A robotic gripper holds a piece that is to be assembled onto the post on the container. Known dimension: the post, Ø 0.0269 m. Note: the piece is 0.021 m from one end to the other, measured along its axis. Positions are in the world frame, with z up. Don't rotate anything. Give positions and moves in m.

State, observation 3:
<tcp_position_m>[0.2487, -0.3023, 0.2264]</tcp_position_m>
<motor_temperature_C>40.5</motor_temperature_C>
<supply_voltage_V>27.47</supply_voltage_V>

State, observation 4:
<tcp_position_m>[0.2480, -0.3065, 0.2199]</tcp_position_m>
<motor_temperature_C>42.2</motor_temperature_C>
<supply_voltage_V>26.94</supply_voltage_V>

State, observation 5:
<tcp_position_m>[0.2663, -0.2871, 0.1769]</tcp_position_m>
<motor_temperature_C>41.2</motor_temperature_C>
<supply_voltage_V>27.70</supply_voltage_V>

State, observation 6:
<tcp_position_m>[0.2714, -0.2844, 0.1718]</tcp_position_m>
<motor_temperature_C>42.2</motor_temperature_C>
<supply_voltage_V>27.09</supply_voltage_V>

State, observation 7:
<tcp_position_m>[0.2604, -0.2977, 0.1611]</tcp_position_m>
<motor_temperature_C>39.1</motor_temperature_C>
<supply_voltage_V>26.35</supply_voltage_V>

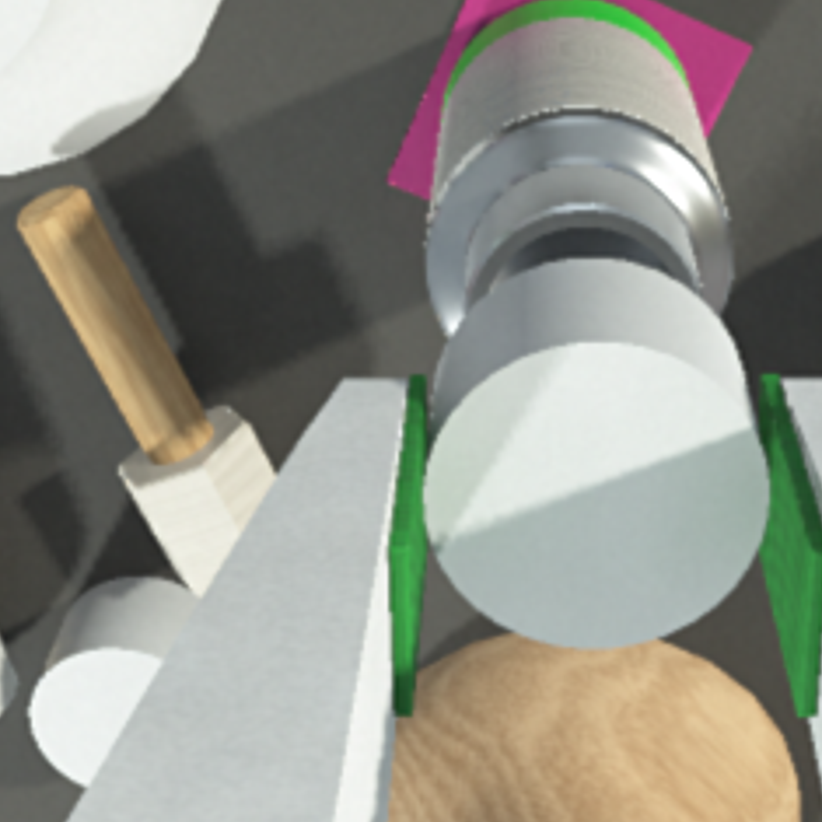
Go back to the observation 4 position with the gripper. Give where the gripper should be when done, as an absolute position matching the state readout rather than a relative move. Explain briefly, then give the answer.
Now at [0.2604, -0.2977, 0.1611]
Move by [-0.0124, -0.0088, 0.0588]
x: 0.2604 - 0.0124 = 0.2480
y: -0.2977 - 0.0088 = -0.3065
z: 0.1611 + 0.0588 = 0.2199
So: [0.2480, -0.3065, 0.2199]
